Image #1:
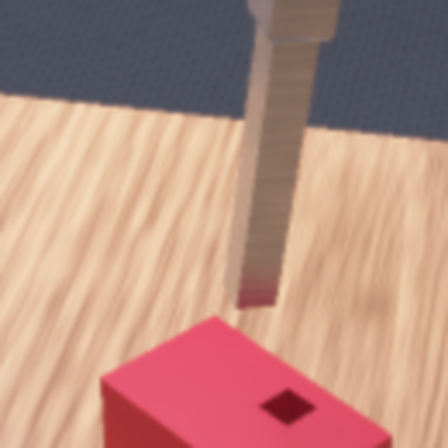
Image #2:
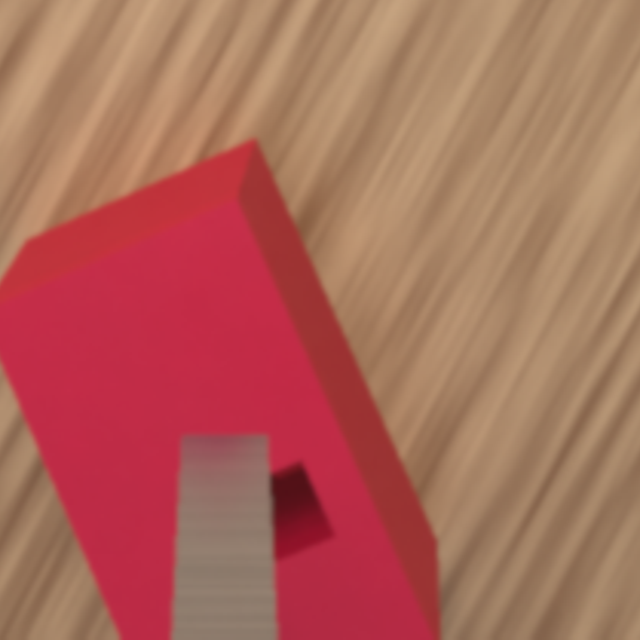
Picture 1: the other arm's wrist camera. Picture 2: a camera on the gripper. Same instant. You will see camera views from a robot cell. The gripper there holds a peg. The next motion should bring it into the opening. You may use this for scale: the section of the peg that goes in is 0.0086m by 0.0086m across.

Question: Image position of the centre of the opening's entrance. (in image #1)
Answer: (287, 407)
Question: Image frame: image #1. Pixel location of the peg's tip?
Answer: (249, 296)
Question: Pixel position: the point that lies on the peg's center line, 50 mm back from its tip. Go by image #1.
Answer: (282, 75)
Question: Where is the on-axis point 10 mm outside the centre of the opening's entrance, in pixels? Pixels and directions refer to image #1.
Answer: (289, 368)
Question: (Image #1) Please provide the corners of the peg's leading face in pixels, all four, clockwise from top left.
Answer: (226, 287), (261, 283), (272, 306), (237, 310)
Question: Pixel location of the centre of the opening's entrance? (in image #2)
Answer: (282, 514)
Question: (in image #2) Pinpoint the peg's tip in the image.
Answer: (224, 475)
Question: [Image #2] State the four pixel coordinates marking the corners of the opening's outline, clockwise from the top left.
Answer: (228, 491), (301, 460), (335, 536), (262, 567)
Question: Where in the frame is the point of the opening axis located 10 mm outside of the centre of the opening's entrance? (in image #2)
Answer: (275, 556)
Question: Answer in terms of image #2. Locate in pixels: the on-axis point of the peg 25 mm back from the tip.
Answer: (224, 611)
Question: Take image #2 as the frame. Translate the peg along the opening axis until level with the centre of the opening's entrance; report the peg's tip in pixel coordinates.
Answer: (241, 398)
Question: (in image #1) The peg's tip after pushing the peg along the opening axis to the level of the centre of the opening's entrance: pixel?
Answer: (248, 374)
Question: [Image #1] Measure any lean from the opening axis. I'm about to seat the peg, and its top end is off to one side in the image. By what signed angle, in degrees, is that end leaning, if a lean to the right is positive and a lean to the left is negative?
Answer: 6°
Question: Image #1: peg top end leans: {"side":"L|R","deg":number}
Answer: {"side":"R","deg":6}
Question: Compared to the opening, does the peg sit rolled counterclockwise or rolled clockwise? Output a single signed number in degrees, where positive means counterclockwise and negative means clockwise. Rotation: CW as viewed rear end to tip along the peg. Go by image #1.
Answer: -25
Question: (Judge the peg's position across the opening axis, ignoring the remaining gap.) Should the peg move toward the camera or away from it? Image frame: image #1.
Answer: toward
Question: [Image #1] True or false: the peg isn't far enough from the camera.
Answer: False
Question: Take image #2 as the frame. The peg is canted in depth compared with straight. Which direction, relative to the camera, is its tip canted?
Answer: Toward the camera
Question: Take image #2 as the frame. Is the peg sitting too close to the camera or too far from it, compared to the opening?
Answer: Too close
